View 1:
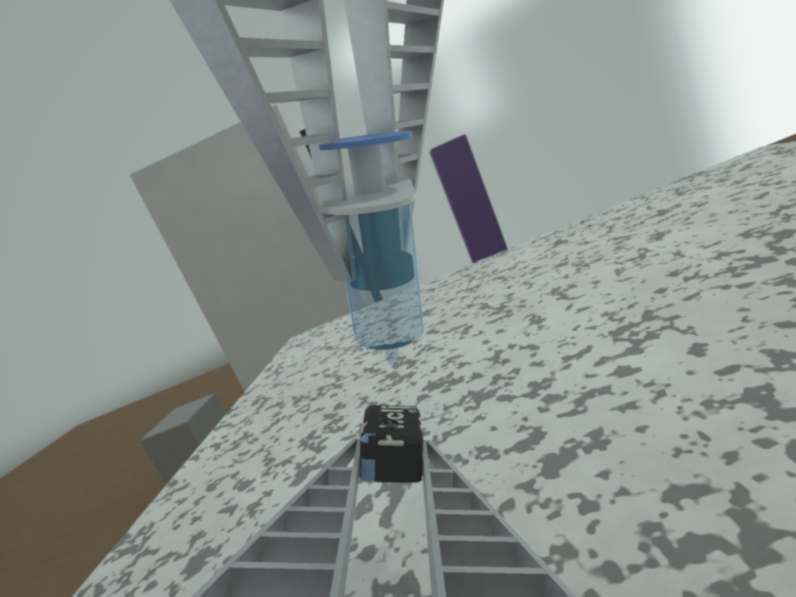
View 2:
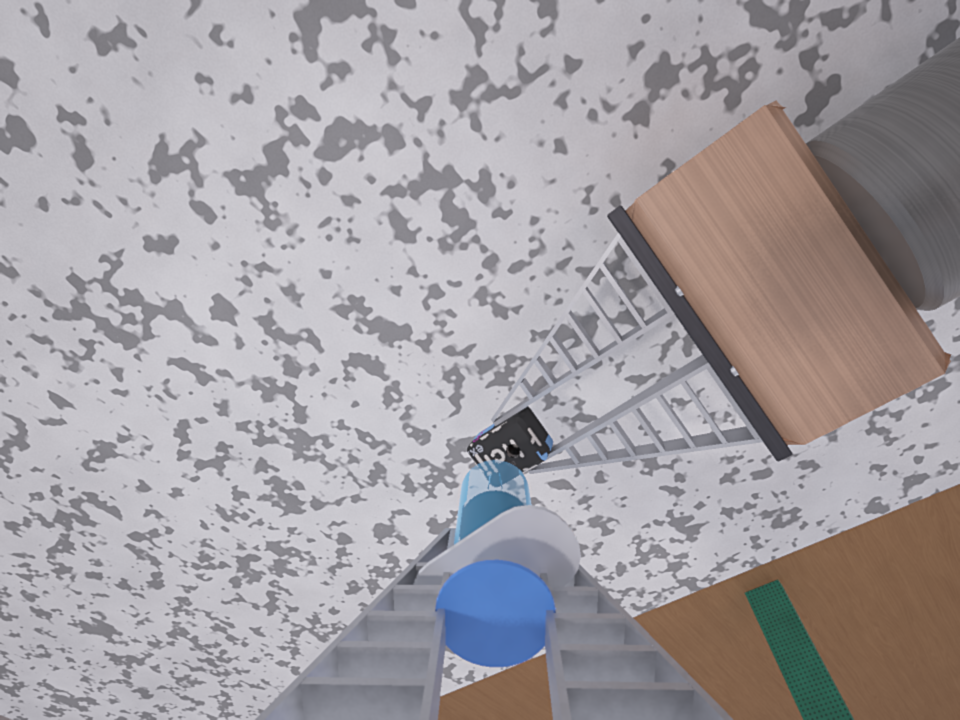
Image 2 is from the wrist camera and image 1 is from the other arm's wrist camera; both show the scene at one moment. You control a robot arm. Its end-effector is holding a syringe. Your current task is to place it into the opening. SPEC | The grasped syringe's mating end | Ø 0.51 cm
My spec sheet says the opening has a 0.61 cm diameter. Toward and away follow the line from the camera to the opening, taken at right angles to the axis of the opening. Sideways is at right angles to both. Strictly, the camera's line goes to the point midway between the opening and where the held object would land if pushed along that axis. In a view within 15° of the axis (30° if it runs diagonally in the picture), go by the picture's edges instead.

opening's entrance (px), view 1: (391, 423)
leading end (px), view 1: (393, 362)
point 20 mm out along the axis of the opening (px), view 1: (392, 369)
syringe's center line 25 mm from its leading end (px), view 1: (384, 295)
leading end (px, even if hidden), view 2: (495, 477)
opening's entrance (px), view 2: (513, 450)
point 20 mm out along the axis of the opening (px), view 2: (500, 473)
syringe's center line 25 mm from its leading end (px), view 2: (495, 511)
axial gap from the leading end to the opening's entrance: 21.9 mm
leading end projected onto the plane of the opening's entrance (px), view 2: (509, 452)
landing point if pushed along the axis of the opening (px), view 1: (392, 421)
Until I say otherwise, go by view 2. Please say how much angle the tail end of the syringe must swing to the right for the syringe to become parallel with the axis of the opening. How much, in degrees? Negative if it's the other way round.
-13
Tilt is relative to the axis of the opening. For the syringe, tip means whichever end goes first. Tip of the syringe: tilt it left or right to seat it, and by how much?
Right by 13°
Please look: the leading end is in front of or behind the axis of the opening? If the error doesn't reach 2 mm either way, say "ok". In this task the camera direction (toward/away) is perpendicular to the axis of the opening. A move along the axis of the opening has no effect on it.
ok
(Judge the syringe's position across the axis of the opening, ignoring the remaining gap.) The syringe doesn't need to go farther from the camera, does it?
No, it doesn't.
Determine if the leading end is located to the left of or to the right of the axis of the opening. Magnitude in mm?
1.0 mm left
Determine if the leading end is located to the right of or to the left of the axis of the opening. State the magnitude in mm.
1.0 mm left
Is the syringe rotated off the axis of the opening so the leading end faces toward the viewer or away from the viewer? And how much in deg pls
8° away
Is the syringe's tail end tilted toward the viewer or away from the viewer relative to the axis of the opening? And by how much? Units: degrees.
8° toward
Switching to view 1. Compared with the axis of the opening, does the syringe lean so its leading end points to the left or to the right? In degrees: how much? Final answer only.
8° right
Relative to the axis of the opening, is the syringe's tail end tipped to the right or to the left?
left
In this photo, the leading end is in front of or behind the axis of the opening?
behind
